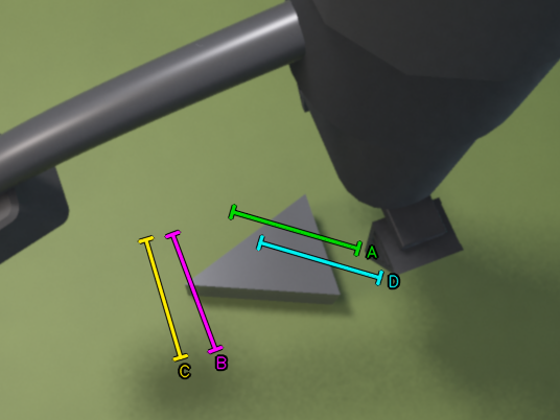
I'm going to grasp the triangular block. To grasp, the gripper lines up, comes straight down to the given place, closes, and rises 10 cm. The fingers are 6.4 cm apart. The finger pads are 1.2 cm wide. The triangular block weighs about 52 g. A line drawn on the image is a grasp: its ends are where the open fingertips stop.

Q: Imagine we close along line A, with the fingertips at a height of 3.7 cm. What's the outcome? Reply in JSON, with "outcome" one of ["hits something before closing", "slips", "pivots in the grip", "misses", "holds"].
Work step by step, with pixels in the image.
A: Open fingertips: (232, 211) and (358, 248)
Way in: clear.
Between the pads: nothing. They close 0.7 cm short of it.
Answer: {"outcome": "misses"}
